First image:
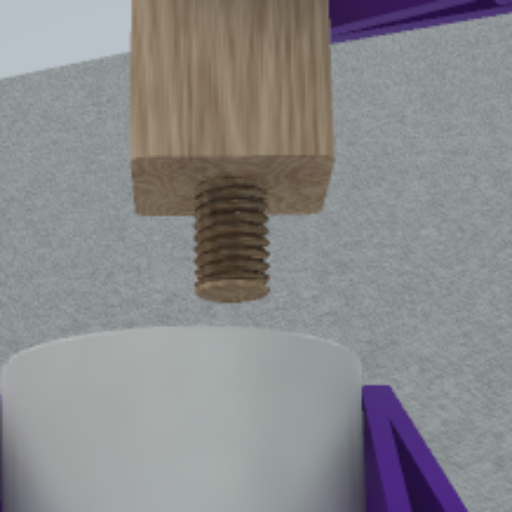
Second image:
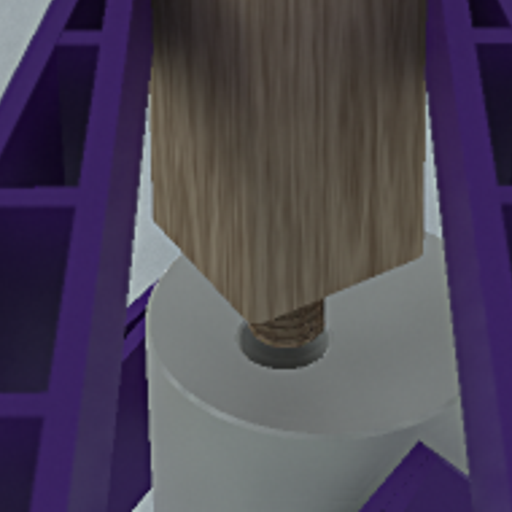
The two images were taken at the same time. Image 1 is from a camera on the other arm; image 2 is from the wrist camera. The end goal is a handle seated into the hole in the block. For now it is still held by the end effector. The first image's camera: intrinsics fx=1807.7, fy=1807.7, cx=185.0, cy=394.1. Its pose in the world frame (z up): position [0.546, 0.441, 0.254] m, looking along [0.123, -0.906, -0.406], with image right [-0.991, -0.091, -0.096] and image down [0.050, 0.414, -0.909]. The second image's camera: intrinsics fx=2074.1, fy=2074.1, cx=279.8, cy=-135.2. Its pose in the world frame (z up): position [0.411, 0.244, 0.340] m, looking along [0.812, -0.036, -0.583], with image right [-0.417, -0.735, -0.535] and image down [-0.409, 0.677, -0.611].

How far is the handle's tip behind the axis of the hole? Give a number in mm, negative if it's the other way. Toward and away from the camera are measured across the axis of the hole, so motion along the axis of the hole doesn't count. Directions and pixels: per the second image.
-5.0
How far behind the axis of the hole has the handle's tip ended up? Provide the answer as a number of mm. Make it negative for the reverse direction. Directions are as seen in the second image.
-5.0
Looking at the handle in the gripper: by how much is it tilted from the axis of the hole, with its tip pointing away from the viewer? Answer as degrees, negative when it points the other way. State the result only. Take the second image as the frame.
1
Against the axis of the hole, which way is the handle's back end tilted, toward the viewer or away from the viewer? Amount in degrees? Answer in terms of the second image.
1° toward
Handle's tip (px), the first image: (232, 294)
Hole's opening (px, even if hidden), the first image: (191, 355)
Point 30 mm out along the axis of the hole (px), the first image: (184, 82)
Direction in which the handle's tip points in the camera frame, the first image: [0.01, 0.98, -0.19]
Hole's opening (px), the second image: (284, 337)
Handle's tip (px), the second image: (286, 324)
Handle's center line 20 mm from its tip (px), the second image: (285, 164)
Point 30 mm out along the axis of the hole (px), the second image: (283, 97)
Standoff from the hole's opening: 5.8 mm
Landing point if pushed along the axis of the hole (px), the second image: (287, 368)
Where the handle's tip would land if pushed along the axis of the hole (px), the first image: (234, 349)
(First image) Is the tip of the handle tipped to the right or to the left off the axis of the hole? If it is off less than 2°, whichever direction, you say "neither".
neither
